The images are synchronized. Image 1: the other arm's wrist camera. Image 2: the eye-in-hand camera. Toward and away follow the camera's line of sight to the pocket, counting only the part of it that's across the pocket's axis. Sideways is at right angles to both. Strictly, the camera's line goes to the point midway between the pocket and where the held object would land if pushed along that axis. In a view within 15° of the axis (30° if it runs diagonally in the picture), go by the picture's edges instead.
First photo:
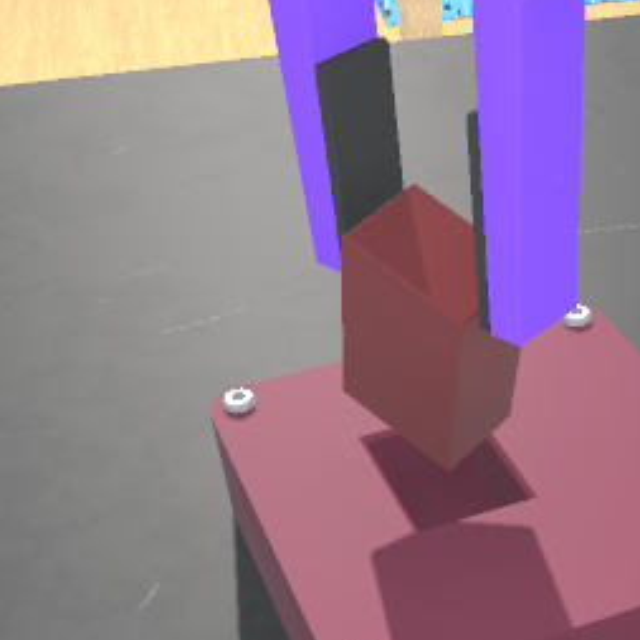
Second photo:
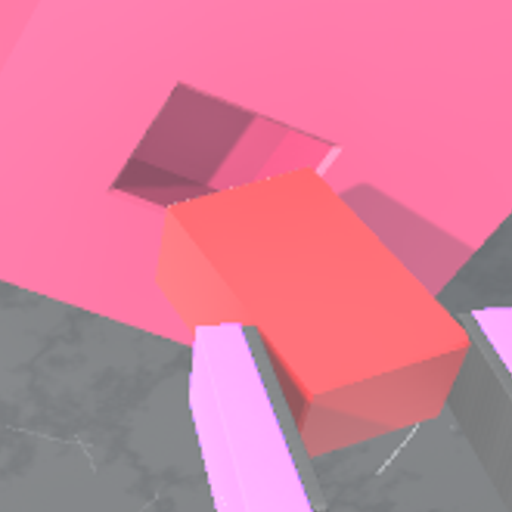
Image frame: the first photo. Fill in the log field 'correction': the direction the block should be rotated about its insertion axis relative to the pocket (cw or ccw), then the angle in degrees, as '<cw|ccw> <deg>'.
cw 27.8
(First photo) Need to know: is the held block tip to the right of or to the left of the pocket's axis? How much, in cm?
0.2 cm left
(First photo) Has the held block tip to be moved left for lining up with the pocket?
No
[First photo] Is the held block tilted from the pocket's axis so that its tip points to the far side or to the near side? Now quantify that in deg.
19.2° to the far side
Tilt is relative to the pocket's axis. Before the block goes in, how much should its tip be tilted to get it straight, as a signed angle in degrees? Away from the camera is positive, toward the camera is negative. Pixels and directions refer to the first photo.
-19.2°
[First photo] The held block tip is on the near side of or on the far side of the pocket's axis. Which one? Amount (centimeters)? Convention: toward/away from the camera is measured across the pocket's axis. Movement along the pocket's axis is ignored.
0.0 cm
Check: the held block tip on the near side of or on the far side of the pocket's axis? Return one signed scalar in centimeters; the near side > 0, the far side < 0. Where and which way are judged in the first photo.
0.0
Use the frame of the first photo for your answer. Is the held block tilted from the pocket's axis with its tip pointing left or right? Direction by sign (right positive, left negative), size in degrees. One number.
-6.2
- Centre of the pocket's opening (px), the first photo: (445, 466)
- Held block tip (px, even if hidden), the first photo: (426, 405)
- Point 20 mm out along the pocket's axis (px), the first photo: (435, 362)
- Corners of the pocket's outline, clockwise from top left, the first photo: (364, 438), (469, 410), (530, 495), (418, 528)
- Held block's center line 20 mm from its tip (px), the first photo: (432, 322)
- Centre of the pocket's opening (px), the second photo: (222, 170)
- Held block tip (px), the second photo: (229, 222)
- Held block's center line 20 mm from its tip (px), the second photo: (309, 321)
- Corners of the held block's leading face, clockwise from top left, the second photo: (167, 206), (304, 167), (286, 238), (156, 276)
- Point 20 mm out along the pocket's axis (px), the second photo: (257, 248)
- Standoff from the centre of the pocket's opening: 1.2 cm
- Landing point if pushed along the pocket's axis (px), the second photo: (210, 177)
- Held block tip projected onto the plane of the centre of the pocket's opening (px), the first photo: (432, 465)
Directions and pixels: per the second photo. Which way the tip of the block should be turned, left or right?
It should be turned to the right.
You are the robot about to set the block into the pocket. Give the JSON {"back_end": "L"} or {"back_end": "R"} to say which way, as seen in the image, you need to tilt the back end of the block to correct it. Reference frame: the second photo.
{"back_end": "L"}
